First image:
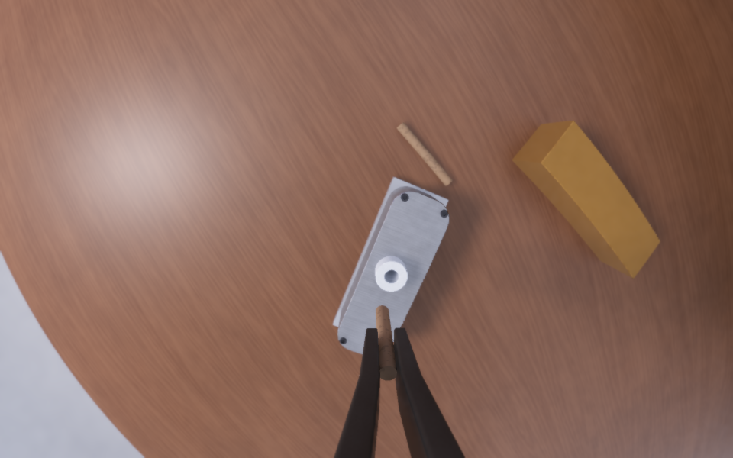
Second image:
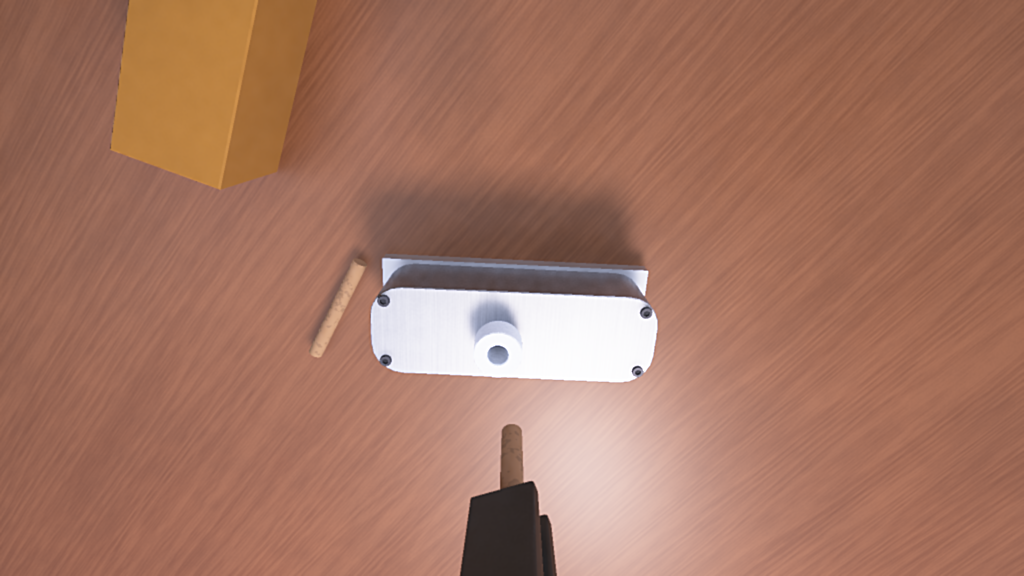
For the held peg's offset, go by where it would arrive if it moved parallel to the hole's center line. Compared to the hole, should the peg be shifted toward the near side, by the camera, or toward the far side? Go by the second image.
Toward the near side, 5.5 mm.
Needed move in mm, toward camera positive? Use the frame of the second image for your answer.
5.5 mm
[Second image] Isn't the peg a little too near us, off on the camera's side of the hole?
No
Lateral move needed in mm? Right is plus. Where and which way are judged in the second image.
-5.2 mm
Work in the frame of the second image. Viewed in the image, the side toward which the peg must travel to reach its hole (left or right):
Left
